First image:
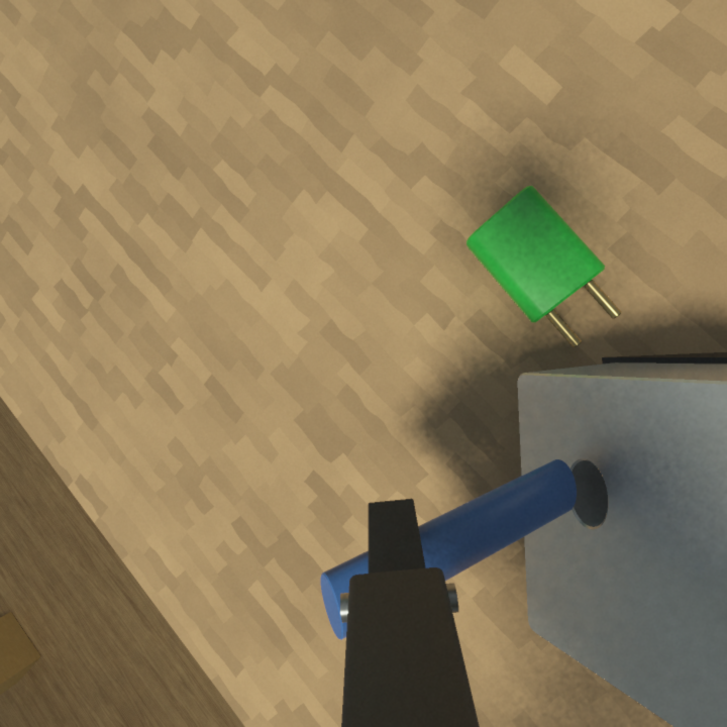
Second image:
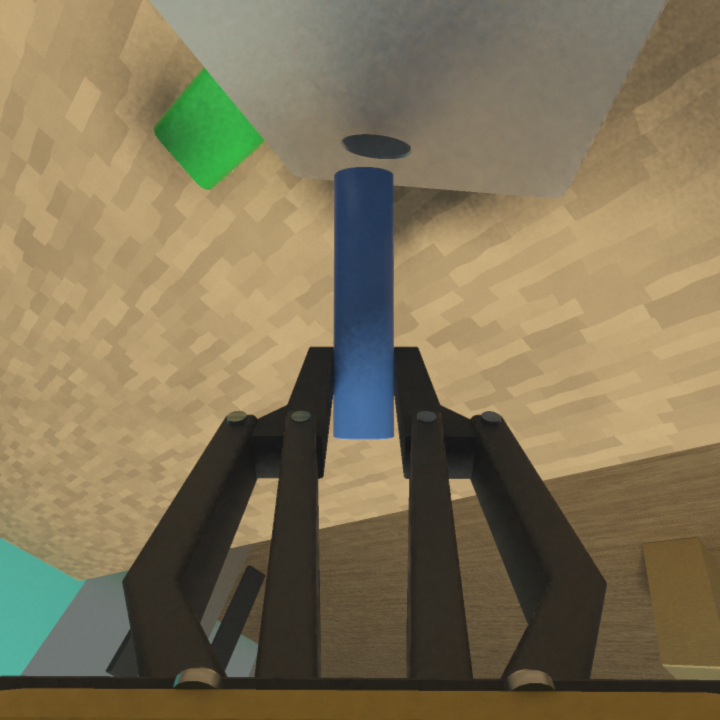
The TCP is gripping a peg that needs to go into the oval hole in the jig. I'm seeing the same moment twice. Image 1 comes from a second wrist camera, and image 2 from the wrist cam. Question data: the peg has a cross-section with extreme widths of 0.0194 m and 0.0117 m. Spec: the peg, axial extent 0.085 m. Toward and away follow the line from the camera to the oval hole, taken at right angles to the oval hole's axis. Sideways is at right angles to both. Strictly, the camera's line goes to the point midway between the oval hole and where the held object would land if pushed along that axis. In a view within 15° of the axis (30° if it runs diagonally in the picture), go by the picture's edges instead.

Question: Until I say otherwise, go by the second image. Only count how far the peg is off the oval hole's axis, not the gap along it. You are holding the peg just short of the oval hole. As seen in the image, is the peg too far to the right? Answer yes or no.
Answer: No
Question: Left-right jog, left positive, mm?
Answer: -2.4 mm
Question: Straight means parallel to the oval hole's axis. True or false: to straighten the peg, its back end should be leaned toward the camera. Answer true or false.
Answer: false
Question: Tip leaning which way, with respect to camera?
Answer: Away from the camera.
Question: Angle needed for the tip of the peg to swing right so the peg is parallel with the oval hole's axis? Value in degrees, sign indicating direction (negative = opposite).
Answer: 10
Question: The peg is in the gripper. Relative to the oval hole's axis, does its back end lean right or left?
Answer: right
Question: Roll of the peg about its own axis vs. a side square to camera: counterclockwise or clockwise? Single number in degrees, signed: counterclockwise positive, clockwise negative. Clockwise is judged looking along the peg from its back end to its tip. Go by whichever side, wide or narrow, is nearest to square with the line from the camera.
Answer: 0
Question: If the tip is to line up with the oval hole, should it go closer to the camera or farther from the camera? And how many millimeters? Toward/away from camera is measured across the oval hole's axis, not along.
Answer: 4.2 mm closer
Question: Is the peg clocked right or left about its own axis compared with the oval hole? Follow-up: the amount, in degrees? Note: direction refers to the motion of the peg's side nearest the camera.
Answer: 12° right
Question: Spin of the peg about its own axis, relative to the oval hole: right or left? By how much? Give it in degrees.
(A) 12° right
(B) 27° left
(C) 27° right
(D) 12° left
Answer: A
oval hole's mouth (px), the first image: [586, 493]
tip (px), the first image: [561, 485]
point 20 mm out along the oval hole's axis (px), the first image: [543, 506]
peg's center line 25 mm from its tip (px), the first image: [506, 514]
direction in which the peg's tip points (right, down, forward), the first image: [0.87, -0.25, 0.43]
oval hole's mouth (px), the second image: [376, 147]
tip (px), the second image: [363, 174]
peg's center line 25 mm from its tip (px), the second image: [363, 250]
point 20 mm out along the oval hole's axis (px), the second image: [365, 209]
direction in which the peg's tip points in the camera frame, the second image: [0.00, -1.00, 0.05]
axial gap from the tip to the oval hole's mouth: 7.6 mm
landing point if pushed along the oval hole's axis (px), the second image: [367, 151]
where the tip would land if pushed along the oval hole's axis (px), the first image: [577, 481]
